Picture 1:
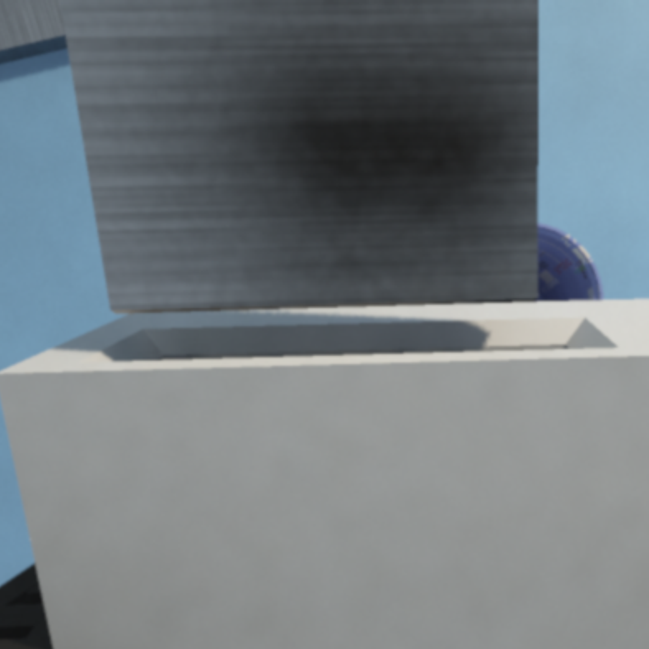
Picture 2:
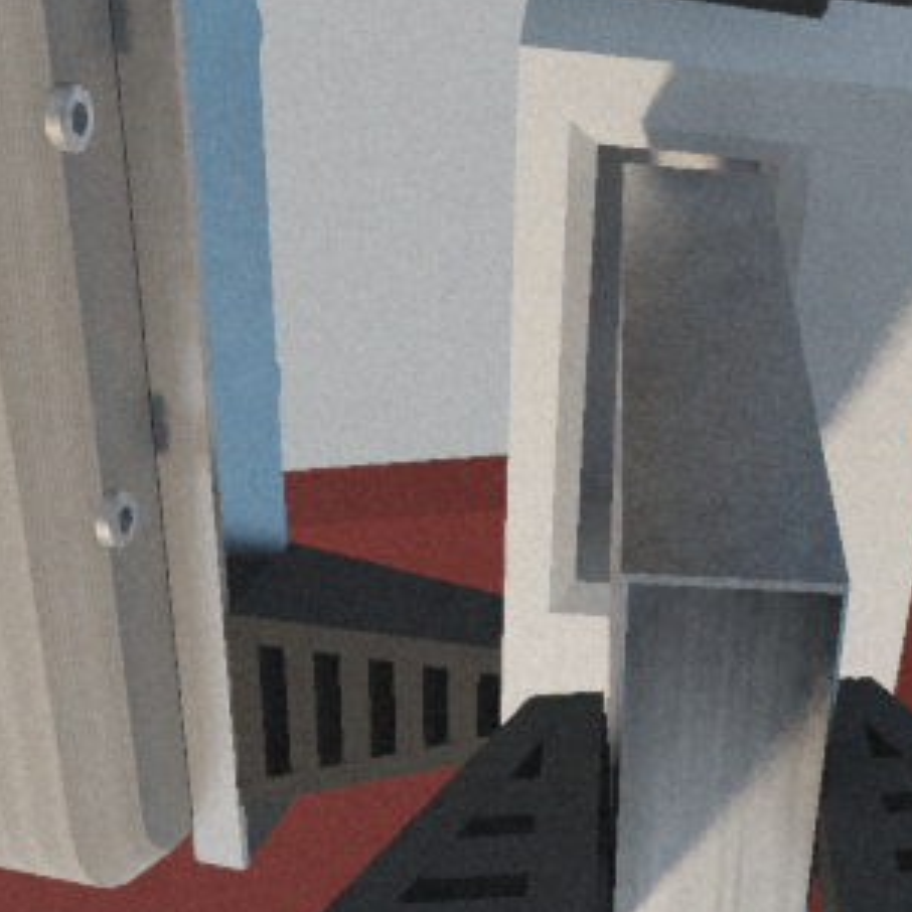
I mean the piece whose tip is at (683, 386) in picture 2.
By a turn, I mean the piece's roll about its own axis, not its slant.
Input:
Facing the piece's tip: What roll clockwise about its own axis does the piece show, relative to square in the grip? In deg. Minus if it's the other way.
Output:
-6

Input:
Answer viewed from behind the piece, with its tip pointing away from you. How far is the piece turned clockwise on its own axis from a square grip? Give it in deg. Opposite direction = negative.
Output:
6

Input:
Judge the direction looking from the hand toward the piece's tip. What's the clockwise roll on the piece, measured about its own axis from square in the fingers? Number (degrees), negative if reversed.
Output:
6

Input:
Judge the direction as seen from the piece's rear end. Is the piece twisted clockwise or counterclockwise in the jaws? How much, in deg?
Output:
clockwise, 6°

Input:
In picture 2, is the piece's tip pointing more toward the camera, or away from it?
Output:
away
